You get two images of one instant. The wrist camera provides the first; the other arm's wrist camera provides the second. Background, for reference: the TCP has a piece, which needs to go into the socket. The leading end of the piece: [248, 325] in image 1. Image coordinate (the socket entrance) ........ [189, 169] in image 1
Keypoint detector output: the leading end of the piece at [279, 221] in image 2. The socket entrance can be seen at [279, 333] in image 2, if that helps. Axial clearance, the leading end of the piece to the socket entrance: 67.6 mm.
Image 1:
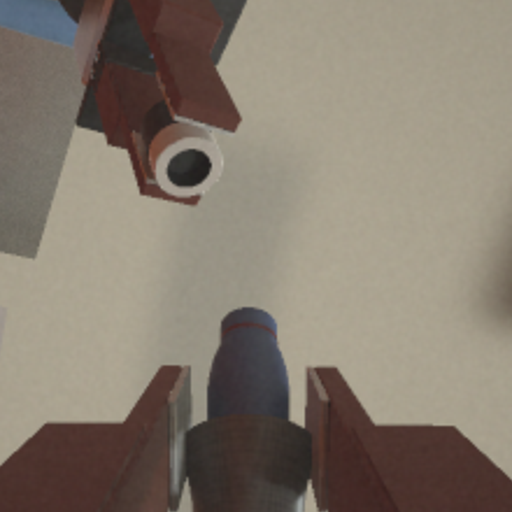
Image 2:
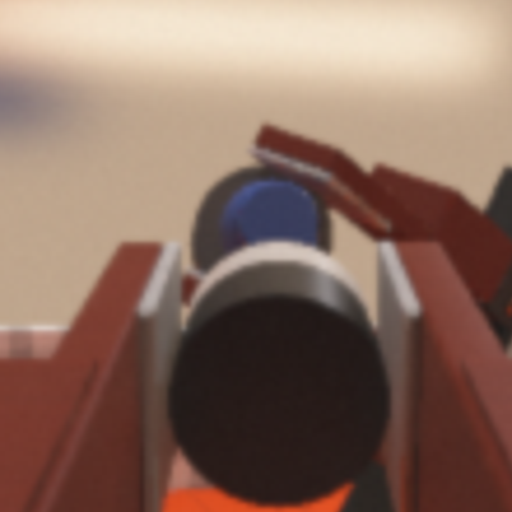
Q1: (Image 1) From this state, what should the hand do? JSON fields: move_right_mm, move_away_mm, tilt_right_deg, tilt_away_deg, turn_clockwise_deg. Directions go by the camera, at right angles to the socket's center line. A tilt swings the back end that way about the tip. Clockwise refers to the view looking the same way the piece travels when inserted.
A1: {"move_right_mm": 0.0, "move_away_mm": 0.0, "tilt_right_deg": 16, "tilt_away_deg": 7, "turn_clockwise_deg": 0}

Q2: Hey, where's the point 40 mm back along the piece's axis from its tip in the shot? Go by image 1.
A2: [248, 465]

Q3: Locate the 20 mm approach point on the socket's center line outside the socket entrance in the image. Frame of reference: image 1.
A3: [204, 208]

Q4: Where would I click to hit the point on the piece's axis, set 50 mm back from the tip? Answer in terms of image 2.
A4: [258, 239]

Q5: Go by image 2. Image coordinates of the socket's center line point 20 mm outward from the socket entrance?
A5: [279, 290]

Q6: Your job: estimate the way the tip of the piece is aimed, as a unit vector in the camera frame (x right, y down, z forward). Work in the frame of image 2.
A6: [0.09, -0.15, -0.98]

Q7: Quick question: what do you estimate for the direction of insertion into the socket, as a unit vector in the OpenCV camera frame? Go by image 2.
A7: [0.00, 0.14, -0.99]

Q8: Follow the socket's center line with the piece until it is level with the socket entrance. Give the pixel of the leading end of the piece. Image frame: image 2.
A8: [279, 333]

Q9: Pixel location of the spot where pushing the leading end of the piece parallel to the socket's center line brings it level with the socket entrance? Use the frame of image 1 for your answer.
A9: [189, 169]

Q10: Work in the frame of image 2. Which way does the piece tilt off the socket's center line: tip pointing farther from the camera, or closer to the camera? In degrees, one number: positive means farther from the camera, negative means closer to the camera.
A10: -17
